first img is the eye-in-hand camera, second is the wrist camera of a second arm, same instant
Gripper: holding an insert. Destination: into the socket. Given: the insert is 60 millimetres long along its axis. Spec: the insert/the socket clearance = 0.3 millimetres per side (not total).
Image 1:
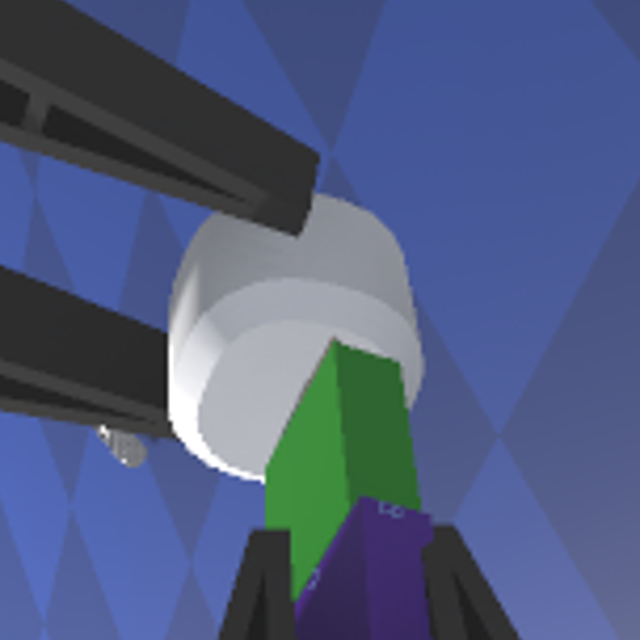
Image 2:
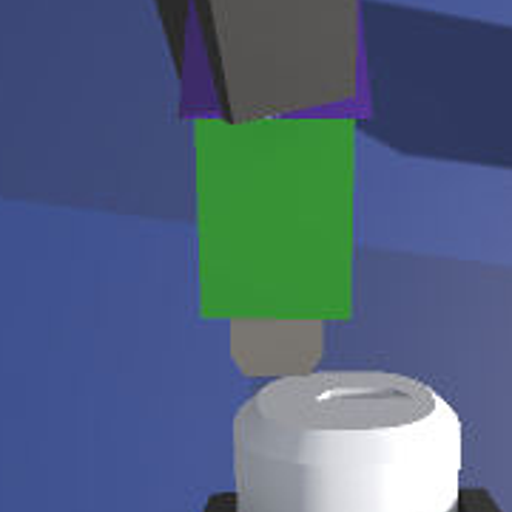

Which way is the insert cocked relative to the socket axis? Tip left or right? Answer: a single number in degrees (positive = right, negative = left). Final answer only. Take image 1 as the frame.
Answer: 1
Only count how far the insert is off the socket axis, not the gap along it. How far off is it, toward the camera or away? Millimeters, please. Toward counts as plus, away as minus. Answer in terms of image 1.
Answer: +7.9 mm
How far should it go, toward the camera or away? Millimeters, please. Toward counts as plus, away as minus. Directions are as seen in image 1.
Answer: -7.9 mm
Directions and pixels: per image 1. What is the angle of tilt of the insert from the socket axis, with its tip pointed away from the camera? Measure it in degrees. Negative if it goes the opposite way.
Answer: -1
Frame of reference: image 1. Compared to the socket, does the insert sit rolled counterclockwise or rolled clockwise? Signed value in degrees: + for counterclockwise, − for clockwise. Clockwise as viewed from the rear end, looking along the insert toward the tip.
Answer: -2
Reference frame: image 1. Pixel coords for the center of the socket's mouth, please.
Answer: (302,424)
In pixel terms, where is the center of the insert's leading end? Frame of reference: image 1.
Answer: (326,366)
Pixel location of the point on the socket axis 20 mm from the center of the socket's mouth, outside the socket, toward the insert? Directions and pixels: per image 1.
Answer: (318,599)
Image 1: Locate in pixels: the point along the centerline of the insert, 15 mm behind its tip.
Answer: (337,497)
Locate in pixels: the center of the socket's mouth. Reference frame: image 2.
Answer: (362,393)
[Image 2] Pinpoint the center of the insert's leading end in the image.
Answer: (277,373)
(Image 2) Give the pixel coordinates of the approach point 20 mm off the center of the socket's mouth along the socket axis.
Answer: (363,185)
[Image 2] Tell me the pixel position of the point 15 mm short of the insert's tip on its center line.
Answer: (276,216)
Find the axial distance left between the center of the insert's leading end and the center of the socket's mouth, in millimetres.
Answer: 2.7
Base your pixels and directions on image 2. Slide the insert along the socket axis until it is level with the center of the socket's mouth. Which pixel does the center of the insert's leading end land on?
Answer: (277,400)
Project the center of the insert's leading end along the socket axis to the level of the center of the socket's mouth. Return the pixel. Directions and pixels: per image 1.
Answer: (323,345)
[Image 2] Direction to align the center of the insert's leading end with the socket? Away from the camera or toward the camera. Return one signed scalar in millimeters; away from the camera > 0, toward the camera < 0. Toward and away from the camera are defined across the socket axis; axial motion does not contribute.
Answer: 1.5
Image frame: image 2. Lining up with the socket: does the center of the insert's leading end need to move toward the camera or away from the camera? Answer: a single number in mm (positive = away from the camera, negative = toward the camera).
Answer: 1.5
